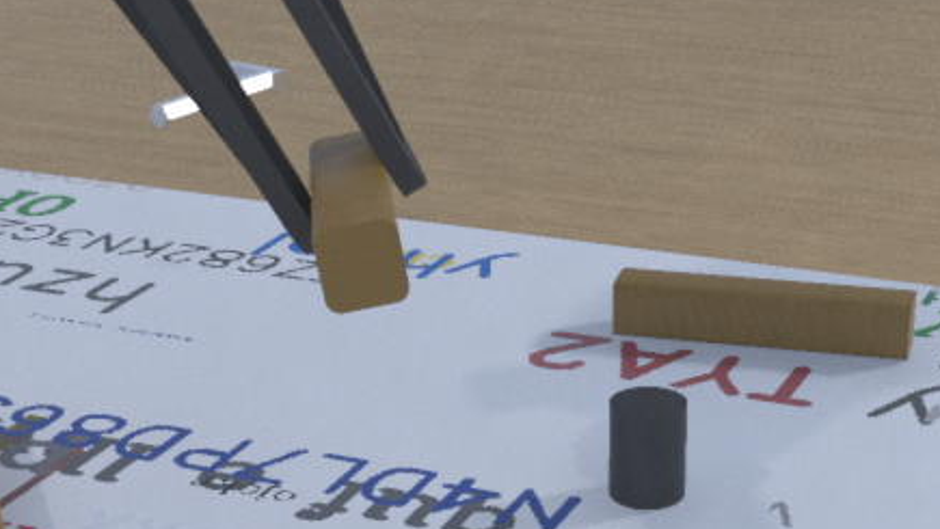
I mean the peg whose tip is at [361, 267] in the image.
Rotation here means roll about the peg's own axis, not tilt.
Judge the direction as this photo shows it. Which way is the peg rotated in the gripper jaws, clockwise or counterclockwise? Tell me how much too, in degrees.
19.8° clockwise
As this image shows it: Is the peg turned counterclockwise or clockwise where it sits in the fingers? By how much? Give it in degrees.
19.8° clockwise
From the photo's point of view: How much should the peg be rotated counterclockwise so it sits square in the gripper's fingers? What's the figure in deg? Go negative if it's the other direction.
+19.8
